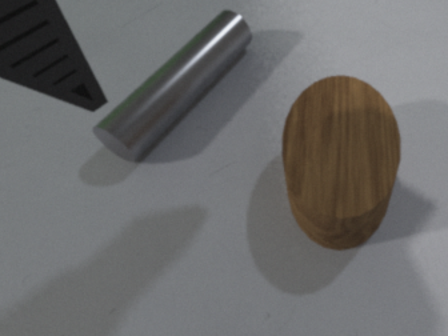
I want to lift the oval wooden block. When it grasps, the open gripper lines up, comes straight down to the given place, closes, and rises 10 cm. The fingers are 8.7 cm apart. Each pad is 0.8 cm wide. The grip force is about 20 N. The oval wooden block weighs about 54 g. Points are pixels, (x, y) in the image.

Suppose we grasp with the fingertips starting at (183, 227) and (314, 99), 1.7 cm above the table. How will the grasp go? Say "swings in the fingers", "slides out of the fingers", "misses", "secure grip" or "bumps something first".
bumps something first
